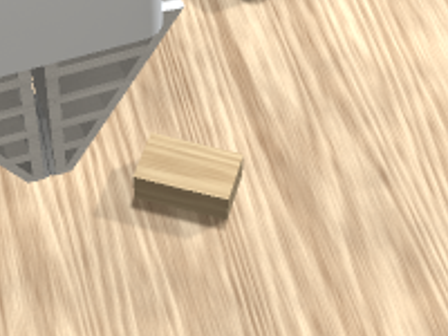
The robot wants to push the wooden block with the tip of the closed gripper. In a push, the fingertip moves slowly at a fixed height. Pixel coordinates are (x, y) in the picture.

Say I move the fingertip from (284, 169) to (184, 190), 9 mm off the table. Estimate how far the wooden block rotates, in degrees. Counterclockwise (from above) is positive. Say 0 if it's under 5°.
-26
